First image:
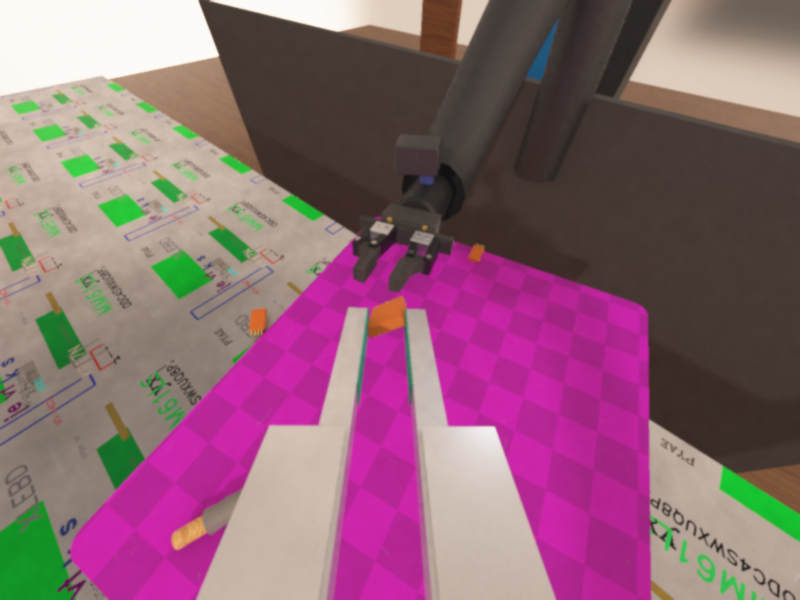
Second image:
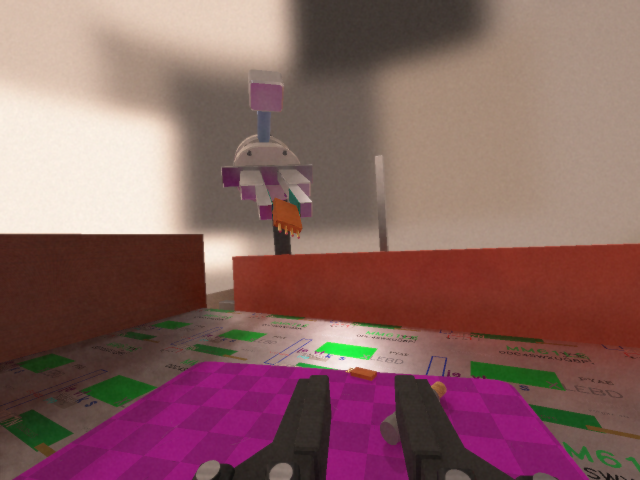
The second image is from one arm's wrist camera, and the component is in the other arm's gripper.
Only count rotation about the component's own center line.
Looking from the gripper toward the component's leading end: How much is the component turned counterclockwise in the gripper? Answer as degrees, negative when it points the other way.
24.9
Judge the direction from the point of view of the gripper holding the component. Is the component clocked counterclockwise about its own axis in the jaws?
Yes
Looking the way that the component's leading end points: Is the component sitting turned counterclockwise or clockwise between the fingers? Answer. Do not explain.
Counterclockwise
